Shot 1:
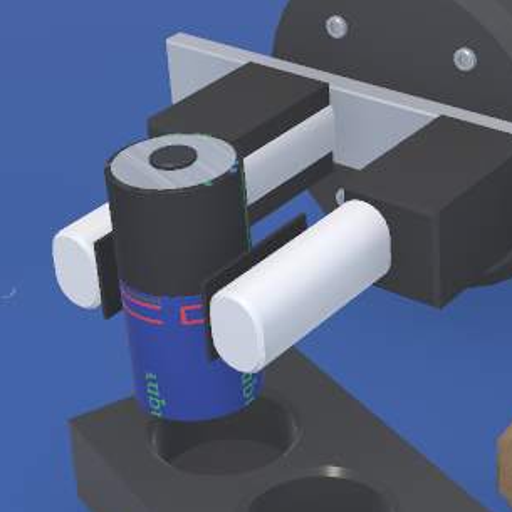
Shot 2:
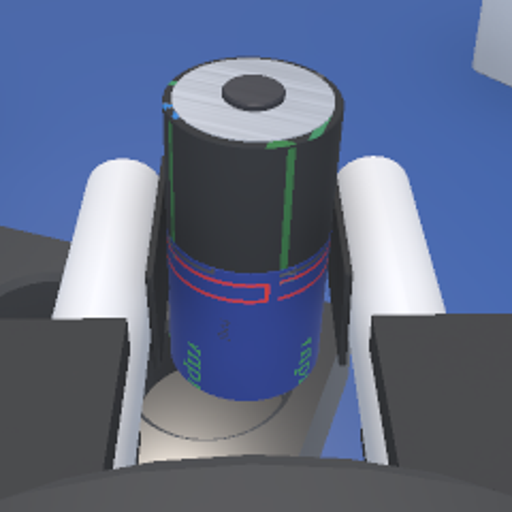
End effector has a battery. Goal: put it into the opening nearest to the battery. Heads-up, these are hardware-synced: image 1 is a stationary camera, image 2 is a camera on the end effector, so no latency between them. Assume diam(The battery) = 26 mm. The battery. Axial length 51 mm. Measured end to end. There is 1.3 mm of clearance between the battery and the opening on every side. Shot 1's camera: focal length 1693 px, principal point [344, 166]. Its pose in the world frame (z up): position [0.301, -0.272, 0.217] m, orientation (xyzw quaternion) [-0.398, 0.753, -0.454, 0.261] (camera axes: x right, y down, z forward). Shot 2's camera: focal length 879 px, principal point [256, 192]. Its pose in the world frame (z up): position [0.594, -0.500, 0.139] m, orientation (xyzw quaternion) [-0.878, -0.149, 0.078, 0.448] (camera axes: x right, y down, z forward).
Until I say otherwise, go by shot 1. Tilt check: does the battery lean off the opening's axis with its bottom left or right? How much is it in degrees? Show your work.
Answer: Bottom at [199, 385]
50 mm back along its center line: [173, 160]
If it were straight, that would be at [181, 162]
The difference has a component of 7.4 px left
At about 5.39 px/mm, that's 7.4 / 5.39 = 1.4 mm
Its tail end leans asin(1.4 / 50) = 2° that way, so its bottom points right
Answer: 2 degrees right
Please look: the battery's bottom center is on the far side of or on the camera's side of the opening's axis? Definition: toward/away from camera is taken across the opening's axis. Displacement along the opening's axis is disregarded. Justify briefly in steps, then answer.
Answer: Shot 1: bottom at [199, 385], opening at [224, 427]
Shot 2: bottom at [244, 345], opening at [209, 370]
Let g be the gap along the axis, d the offset away from shot 1's camera, and s the offset to the right in shot 1
s ≈ -4.1 mm
In shot 1 it looks 8.6 mm out along the axis: 0.82 g + 0.58 d = 8.6
In shot 2 it looks 3.9 mm out along the axis: 0.68 g - 0.57 d - 0.47 s = 3.9
Solving: g = 7.0 mm, d = 4.9 mm
Answer: Far side
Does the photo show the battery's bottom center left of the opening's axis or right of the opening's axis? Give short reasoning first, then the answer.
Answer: Bottom at [199, 385], opening at [224, 427]
Gap along the axis ≈ 7.1 mm
Pushed straight in, it lands at [202, 414]
Its miss has a component of 20.6 px left
Scale that way ≈ 5.01 px/mm
Offset = 20.6 / 5.01 = 4.1 mm
Answer: Left
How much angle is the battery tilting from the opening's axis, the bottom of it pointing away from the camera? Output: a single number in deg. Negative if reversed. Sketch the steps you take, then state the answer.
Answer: Bottom at [199, 385]
50 mm back along its center line: [173, 160]
If it were straight, that would be at [181, 162]
The difference has a component of 2.9 px away from the camera
At about 2.37 px/mm, that's 2.9 / 2.37 = 1.2 mm
Its tail end leans asin(1.2 / 50) = 1° that way, so its bottom points towards the camera
Answer: -1
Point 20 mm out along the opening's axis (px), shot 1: [217, 342]
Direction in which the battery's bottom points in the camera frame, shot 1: [0.06, 0.90, 0.43]
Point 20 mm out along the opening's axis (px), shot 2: [205, 287]
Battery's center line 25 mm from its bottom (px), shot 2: [248, 233]
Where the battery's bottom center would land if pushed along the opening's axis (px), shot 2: [245, 373]
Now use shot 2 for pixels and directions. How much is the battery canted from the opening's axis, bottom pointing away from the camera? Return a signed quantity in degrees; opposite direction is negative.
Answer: 0
